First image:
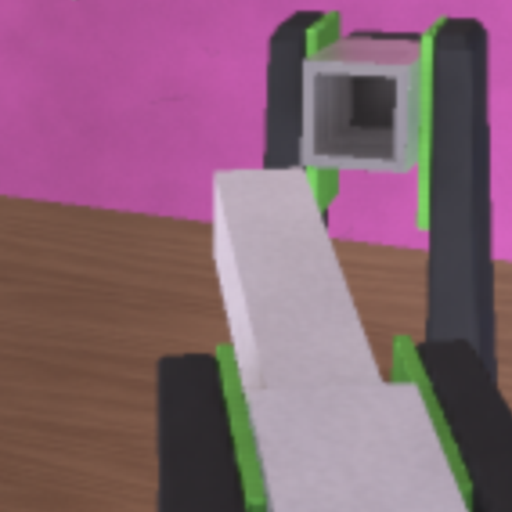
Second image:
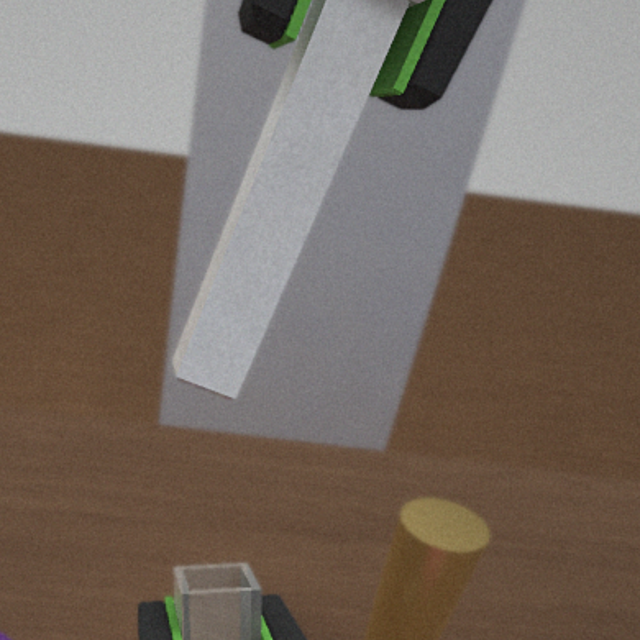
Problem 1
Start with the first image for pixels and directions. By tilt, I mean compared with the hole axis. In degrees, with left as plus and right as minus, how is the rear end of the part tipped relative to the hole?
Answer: -22°

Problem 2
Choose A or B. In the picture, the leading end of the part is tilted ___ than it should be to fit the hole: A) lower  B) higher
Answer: B

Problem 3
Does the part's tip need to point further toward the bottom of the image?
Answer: Yes

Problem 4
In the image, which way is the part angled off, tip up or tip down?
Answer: Tip up

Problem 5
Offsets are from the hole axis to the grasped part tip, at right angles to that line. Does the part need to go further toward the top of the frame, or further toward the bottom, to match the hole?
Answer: Further toward the top

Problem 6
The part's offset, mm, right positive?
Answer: -2.5 mm

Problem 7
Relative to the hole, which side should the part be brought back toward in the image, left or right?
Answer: Right

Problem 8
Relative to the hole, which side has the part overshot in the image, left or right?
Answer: Left
